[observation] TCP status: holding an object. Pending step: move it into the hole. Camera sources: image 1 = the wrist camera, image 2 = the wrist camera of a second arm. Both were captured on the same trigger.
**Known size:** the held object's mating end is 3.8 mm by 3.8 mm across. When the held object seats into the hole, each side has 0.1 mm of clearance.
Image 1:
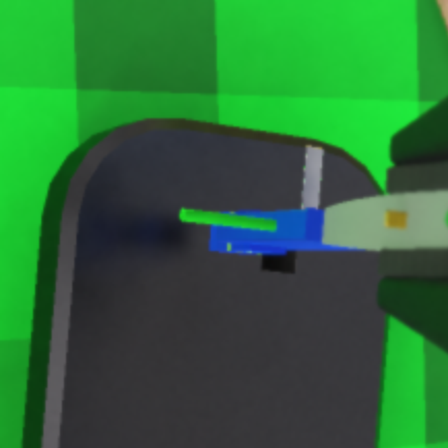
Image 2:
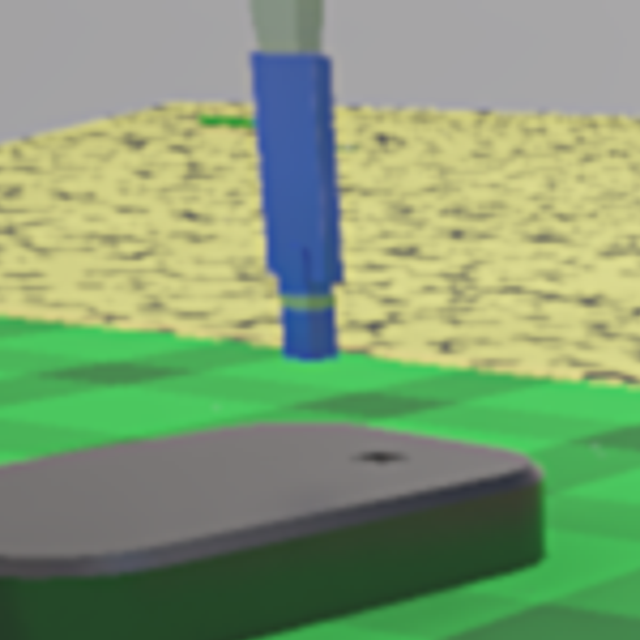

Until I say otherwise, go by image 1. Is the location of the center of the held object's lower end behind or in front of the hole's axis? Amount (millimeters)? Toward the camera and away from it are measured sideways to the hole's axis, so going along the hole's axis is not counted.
in front, 9.4 mm

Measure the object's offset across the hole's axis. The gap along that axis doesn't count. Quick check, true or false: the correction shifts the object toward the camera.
False

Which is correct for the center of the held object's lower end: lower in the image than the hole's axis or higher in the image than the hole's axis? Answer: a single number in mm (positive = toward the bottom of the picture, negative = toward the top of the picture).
-2.1

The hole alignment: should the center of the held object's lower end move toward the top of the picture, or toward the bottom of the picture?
down

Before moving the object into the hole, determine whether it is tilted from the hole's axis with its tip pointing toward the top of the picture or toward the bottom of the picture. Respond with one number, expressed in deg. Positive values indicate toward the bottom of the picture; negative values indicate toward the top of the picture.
+0.3
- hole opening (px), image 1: [279, 253]
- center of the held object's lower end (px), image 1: [227, 233]
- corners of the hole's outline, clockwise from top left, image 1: [264, 233], [297, 237], [294, 273], [261, 270]
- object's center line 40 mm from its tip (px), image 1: [425, 226]
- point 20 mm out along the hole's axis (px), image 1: [365, 254]
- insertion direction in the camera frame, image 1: [-0.51, -0.03, 0.86]
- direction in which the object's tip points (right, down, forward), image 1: [-0.51, -0.03, 0.86]
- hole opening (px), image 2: [380, 457]
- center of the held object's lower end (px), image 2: [311, 359]
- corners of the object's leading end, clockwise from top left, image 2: [283, 359], [311, 355], [340, 359], [311, 363]
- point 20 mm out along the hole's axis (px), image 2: [368, 238]
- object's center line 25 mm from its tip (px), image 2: [292, 82]
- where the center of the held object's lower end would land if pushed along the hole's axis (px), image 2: [317, 443]
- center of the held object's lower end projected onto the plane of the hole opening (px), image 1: [198, 234]
